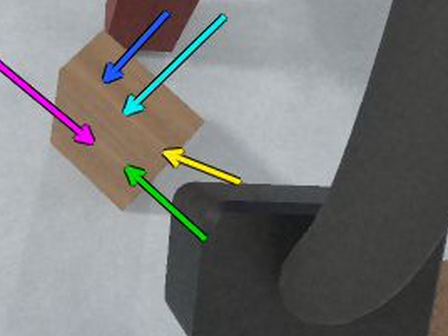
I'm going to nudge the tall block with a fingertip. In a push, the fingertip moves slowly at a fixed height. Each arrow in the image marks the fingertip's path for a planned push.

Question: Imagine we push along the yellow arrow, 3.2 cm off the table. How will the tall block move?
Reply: It slides along with almost no turn.
